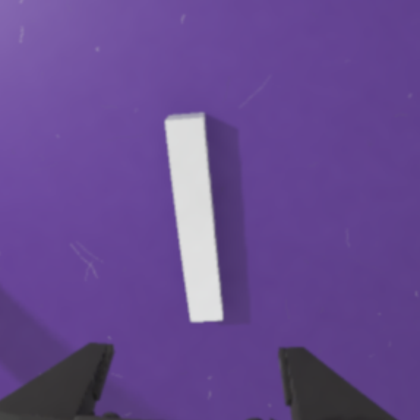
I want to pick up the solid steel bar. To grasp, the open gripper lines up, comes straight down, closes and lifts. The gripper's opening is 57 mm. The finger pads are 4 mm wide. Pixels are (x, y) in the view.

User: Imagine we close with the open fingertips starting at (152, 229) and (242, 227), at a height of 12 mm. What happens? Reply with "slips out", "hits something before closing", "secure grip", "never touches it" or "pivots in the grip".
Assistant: secure grip
